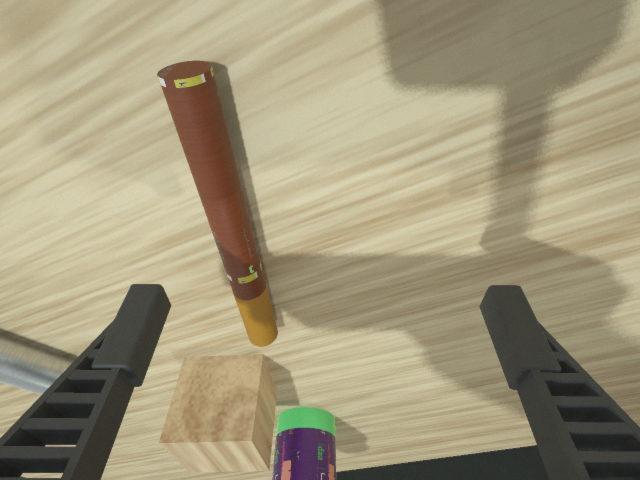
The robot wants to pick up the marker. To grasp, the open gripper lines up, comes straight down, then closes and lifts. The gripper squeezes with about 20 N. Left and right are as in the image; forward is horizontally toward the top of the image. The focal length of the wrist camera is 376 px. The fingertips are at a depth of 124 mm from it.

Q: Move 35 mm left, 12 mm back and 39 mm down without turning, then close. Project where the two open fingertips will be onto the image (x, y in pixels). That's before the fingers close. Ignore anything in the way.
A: (121, 240) and (364, 240)

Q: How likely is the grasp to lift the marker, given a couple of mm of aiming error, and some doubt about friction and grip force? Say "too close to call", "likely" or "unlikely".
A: likely
